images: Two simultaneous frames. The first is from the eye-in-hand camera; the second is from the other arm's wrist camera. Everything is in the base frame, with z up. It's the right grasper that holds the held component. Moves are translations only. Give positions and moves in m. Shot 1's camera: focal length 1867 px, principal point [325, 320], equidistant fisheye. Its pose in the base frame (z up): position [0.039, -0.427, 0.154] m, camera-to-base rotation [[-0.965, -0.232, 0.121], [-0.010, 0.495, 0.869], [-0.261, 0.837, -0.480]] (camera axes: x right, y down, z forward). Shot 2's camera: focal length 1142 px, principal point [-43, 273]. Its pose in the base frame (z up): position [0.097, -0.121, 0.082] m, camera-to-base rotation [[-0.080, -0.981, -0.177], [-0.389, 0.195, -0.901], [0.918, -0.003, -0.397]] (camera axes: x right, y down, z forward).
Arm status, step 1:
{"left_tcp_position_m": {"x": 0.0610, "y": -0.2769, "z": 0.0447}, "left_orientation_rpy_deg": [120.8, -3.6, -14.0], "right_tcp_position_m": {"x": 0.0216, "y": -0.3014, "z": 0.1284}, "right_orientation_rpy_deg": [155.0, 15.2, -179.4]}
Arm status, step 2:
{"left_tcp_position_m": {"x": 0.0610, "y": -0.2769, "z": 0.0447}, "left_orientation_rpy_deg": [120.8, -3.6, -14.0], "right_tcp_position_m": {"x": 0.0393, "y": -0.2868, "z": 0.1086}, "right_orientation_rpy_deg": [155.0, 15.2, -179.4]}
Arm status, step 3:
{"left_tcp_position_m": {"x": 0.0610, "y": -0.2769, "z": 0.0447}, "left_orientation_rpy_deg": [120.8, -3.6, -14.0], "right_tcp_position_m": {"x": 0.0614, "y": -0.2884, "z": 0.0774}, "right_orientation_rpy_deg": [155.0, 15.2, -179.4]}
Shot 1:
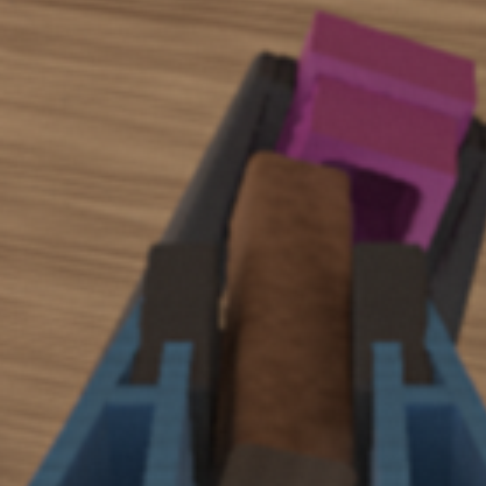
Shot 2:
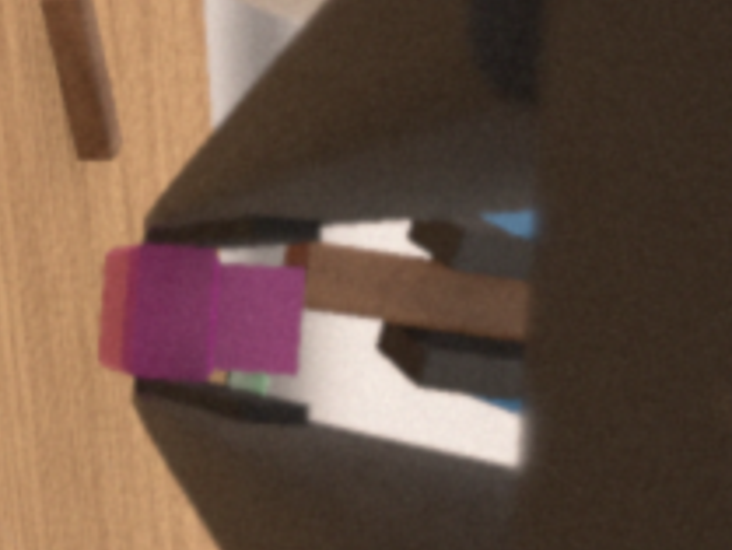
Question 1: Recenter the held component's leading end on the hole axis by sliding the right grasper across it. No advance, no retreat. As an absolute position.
{"x": 0.0549, "y": -0.2871, "z": 0.0768}
